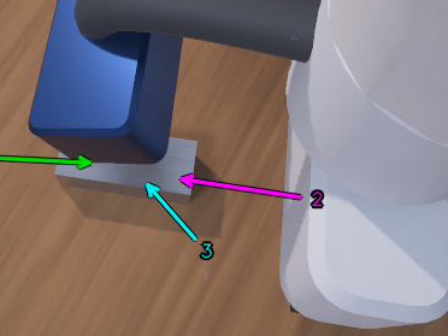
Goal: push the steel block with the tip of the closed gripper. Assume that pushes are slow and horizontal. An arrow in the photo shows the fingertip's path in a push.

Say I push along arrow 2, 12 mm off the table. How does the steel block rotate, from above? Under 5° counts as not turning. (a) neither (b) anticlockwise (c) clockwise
a
